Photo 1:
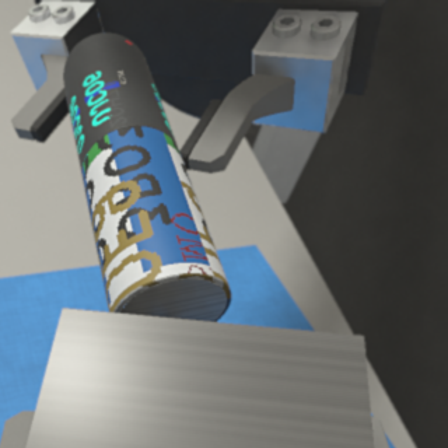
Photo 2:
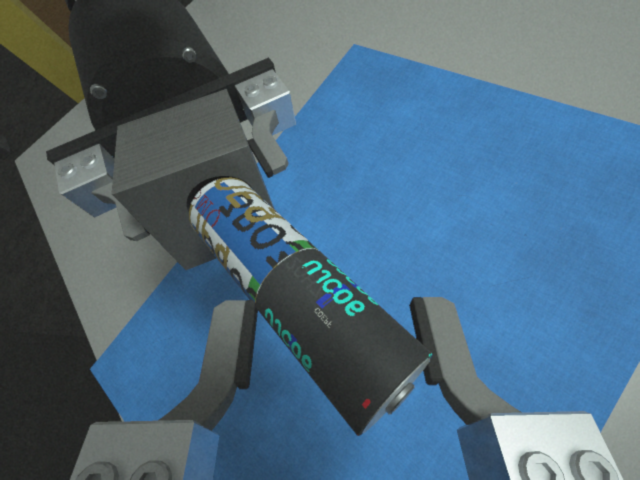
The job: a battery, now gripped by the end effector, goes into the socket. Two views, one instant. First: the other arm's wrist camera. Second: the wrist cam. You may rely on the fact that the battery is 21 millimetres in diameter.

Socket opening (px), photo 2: (222, 203)
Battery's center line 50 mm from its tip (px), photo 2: (329, 322)

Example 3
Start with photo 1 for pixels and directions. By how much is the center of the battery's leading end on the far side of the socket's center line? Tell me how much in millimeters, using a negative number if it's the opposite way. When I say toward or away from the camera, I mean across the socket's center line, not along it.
-4.9

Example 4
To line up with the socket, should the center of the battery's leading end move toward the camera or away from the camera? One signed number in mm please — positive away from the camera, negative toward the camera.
4.9
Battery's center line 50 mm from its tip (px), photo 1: (120, 129)

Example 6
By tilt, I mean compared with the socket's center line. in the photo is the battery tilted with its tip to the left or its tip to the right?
right

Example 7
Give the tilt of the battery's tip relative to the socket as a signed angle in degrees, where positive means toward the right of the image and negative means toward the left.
+20°

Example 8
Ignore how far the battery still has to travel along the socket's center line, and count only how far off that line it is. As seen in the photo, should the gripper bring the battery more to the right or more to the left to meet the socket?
It should bring it more to the right.

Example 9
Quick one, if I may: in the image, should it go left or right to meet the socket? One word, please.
right
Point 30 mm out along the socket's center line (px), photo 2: (239, 274)
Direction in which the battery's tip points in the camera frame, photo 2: [-0.64, -0.57, 0.51]
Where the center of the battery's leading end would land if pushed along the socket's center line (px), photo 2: (218, 192)
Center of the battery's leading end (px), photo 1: (172, 314)

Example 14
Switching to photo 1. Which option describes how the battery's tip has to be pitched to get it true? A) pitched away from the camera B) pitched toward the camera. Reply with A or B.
A
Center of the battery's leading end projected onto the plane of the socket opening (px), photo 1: (167, 354)
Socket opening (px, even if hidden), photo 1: (172, 367)
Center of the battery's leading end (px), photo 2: (222, 208)
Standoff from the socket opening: 7.6 mm

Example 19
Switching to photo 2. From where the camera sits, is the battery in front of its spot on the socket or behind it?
in front

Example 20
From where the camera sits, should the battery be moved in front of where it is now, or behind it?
behind
